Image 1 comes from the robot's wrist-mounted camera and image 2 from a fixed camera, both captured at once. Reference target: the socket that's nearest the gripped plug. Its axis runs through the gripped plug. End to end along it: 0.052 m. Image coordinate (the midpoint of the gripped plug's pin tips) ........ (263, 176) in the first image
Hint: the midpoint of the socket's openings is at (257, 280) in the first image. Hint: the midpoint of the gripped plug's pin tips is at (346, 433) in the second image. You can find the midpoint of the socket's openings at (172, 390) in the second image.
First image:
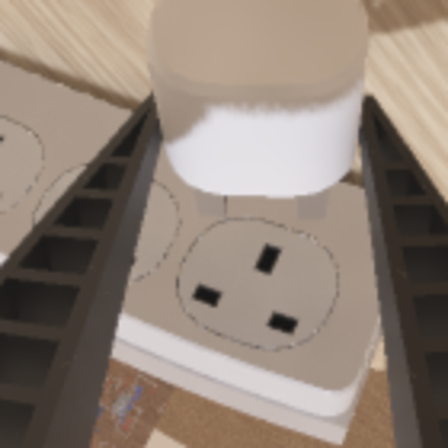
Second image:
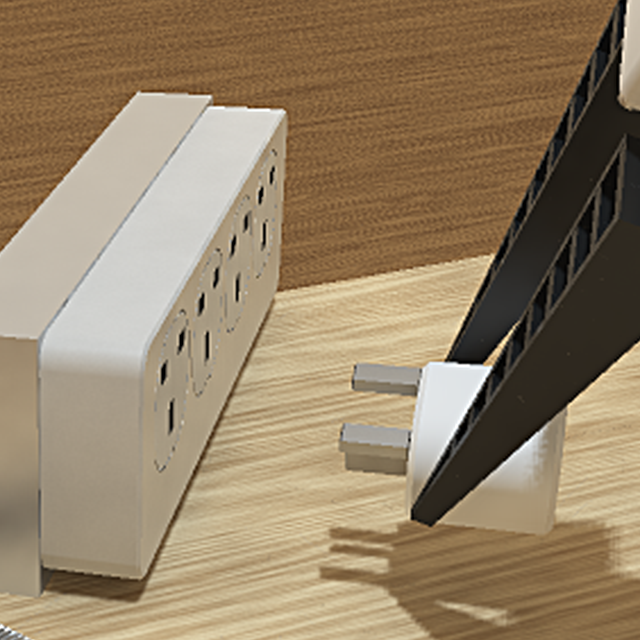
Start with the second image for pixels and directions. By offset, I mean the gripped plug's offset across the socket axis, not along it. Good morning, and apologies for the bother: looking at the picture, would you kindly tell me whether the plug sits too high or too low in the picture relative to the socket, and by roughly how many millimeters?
Too low, by 6.7 mm
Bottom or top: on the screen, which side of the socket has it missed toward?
bottom
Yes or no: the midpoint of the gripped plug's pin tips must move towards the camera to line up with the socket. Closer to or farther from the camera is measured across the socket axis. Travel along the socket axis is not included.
Yes
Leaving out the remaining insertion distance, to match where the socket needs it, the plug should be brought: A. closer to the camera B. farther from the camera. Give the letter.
A
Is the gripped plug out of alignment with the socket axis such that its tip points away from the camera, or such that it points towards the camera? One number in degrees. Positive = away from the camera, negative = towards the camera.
0.0
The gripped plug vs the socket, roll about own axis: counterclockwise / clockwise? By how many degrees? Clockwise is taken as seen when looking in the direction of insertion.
20.5 degrees counterclockwise
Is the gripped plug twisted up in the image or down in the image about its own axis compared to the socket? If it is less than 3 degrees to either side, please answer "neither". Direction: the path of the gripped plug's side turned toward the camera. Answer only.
Down
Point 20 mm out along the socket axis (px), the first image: (255, 249)
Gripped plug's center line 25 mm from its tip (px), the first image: (260, 112)
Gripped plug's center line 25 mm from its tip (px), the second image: (447, 443)
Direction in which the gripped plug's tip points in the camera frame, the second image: [-0.95, -0.11, 0.30]
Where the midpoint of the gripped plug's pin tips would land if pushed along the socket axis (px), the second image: (171, 415)
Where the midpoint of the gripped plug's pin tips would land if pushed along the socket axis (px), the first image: (267, 258)
